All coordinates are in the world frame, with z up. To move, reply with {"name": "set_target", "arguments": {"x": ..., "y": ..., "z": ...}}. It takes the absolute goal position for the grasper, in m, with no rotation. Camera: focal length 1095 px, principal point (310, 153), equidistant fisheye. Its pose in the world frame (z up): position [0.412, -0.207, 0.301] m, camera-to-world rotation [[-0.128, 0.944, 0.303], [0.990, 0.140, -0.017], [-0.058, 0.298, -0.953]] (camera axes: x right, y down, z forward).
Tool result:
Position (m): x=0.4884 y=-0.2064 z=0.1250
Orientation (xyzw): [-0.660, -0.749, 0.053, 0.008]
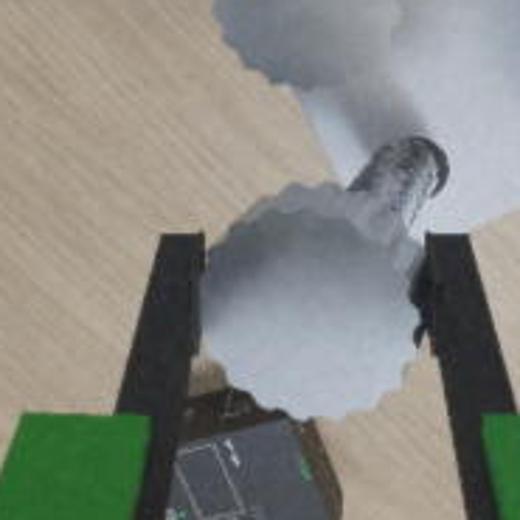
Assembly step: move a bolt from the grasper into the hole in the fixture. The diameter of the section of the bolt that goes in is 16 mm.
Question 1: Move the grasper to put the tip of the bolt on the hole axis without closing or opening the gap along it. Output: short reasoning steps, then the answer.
Now at x=0.4884 y=-0.2064 z=0.1250
Move by x=0.0022 y=0.0028 z=0.0000
x: 0.4884 + 0.0022 = 0.4906
y: -0.2064 + 0.0028 = -0.2036
z: 0.1250 + 0.0000 = 0.1250
Answer: {"name": "set_target", "arguments": {"x": 0.4906, "y": -0.2036, "z": 0.1250}}

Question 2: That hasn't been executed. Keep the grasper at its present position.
{"name": "set_target", "arguments": {"x": 0.4884, "y": -0.2064, "z": 0.1250}}
